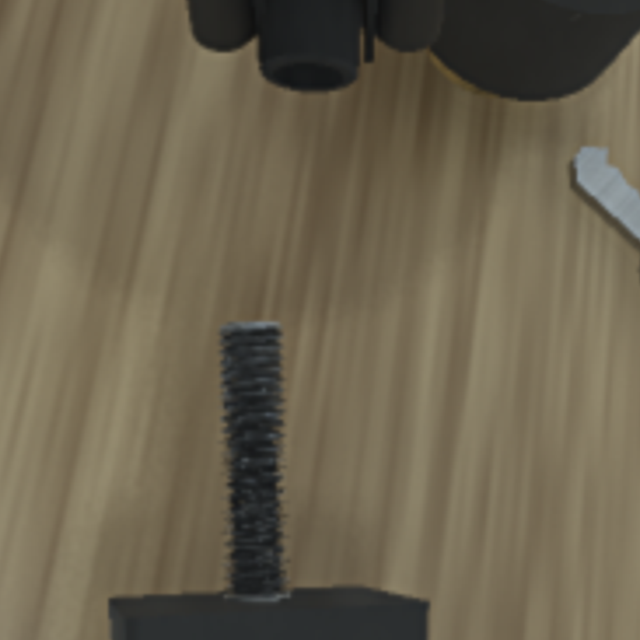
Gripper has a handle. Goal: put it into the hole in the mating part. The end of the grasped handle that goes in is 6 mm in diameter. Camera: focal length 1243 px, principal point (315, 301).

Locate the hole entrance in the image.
(309, 76)
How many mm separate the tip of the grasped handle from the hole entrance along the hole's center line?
23.7 mm
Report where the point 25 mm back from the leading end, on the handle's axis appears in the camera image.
(257, 618)
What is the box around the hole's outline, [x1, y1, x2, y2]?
[273, 63, 344, 89]
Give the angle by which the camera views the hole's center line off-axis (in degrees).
69°
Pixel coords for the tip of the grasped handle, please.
(250, 325)
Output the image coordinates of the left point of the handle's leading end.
(217, 326)
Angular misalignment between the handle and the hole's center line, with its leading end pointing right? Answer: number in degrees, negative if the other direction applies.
-5
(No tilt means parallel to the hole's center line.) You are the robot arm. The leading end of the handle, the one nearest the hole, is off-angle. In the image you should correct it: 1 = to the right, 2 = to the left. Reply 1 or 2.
1
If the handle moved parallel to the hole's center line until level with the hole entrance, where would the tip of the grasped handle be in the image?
(265, 69)
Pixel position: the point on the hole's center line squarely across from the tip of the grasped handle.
(295, 329)
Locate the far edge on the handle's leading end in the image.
(251, 330)
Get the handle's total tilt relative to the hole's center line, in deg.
5°
